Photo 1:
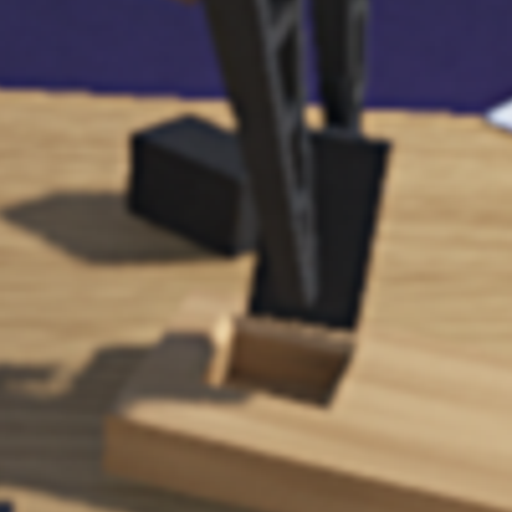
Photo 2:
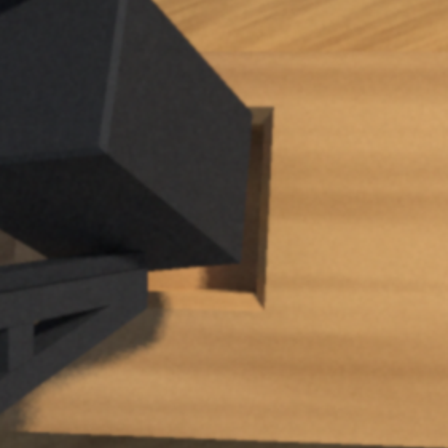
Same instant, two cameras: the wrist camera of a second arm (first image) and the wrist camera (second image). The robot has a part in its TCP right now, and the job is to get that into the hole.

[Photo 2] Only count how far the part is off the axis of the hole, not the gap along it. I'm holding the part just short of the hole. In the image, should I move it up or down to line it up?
down
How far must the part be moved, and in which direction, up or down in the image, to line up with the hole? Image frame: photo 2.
1.3 mm down
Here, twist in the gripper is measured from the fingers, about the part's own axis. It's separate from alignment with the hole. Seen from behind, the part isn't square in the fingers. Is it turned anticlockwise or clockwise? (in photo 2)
anticlockwise
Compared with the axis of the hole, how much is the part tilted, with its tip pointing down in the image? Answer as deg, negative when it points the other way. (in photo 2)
19
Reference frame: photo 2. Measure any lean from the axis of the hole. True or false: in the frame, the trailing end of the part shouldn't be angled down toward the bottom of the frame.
False
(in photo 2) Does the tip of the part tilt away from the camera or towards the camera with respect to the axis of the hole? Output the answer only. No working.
Towards
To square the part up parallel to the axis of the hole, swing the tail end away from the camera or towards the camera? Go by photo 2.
Towards
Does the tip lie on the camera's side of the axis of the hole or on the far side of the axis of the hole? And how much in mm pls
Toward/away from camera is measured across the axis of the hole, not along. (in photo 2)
3.9 mm to the camera's side
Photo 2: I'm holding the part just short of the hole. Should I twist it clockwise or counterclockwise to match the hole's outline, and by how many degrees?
Clockwise, 7 degrees.
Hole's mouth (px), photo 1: (275, 359)
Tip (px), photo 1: (304, 318)
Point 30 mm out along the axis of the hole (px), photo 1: (294, 201)
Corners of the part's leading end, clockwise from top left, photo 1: (258, 301), (358, 320), (353, 336), (246, 316)
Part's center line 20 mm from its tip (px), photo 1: (325, 202)
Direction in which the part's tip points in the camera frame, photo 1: [-0.17, 0.97, 0.19]
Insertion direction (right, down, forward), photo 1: [-0.10, 0.86, 0.50]
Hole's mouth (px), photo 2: (172, 206)
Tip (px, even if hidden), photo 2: (170, 195)
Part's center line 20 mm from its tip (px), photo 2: (84, 123)
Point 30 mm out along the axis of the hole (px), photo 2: (31, 196)
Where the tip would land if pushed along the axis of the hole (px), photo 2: (203, 198)
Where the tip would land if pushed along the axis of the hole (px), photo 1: (298, 361)
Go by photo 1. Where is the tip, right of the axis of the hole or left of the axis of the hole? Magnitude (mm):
4.1 mm right
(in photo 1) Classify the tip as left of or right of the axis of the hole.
Right
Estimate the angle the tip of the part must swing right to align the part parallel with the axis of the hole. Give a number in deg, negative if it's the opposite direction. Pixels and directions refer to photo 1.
3
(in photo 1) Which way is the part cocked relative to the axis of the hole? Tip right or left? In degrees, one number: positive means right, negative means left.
-3
